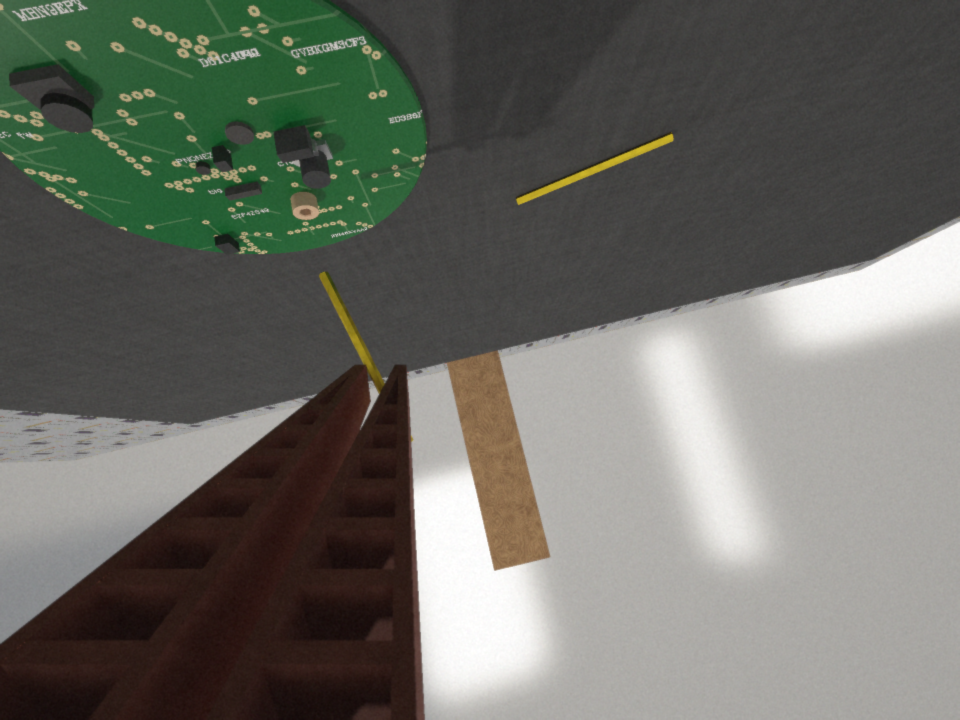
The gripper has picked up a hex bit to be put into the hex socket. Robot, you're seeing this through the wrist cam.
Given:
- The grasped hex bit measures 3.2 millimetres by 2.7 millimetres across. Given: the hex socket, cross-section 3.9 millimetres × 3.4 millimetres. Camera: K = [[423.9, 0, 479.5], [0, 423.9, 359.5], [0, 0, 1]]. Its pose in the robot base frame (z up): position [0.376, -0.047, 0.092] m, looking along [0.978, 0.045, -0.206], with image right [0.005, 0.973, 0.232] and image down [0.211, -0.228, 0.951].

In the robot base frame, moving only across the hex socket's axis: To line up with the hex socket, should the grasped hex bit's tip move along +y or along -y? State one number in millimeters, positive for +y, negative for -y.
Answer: -1.7
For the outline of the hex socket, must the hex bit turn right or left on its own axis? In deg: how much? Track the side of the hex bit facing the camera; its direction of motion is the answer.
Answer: Hard to tell from this view: somewhere between 11 deg left and 29 deg right. A closer look or another angle would help.
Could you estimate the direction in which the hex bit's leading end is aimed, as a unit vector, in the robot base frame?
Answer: [-0.19, -0.24, -0.95]
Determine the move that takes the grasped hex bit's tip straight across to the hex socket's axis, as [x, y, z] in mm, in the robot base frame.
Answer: [-1.4, -1.7, 0.0]
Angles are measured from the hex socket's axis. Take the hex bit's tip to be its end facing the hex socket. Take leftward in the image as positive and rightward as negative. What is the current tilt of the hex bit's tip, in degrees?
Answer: 16°
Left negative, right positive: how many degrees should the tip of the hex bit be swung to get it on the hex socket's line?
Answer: 16°
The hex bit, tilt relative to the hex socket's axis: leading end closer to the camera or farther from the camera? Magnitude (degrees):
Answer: 7 deg closer
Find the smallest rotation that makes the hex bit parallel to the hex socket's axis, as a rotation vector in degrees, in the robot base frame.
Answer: [14, -11, 0]
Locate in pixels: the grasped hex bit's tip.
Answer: [323, 273]
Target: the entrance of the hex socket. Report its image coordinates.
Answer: [306, 212]
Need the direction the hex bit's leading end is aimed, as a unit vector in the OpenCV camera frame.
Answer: [-0.45, -0.89, 0.00]
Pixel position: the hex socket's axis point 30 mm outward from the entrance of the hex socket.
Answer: [320, 299]
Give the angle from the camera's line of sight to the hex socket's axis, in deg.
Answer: 56
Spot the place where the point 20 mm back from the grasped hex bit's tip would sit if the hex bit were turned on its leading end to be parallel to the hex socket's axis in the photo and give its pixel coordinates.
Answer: [333, 333]
